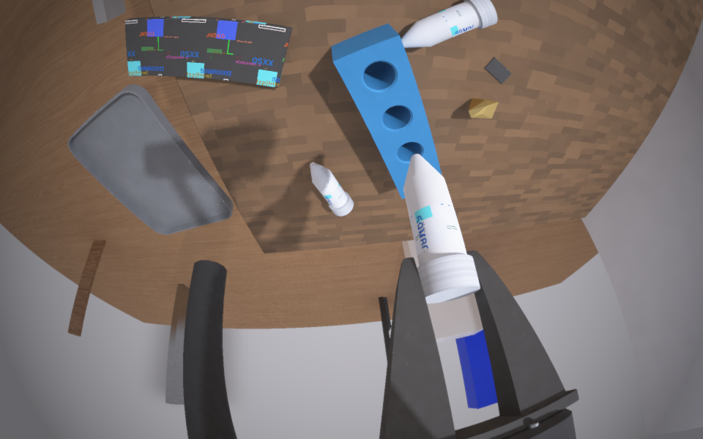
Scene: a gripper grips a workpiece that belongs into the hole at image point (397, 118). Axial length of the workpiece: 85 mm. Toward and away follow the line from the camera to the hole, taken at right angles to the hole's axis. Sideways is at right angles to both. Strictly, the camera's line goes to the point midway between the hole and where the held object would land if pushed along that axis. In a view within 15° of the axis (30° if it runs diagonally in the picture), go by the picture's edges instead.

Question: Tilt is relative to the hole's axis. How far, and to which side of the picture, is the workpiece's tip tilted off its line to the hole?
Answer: 3° to the right
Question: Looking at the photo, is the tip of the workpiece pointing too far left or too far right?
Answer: It's pointing too far right.
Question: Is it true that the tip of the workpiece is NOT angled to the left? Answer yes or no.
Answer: yes
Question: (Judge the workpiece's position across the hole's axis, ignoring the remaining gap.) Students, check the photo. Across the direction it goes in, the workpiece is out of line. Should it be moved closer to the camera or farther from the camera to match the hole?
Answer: Farther
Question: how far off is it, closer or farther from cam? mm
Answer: closer, 22.1 mm
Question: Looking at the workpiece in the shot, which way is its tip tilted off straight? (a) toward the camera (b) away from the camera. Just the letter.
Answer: a
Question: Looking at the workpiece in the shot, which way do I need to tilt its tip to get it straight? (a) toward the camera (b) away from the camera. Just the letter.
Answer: b
